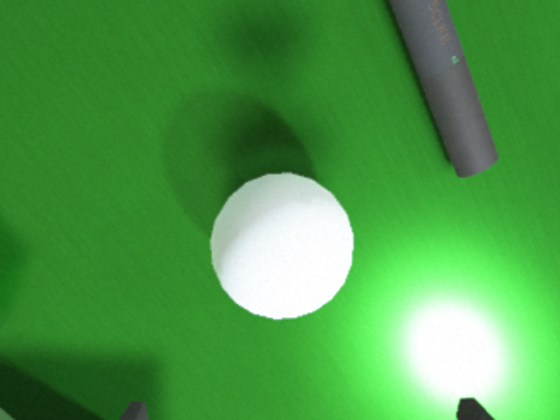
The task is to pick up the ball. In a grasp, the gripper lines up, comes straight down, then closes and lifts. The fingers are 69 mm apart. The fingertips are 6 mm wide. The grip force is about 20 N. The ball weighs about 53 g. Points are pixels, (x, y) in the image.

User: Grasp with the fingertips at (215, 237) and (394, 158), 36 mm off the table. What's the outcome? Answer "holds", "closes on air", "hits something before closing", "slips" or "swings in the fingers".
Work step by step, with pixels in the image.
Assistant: Way in: a finger hits the ball at (216, 246).
Answer: hits something before closing
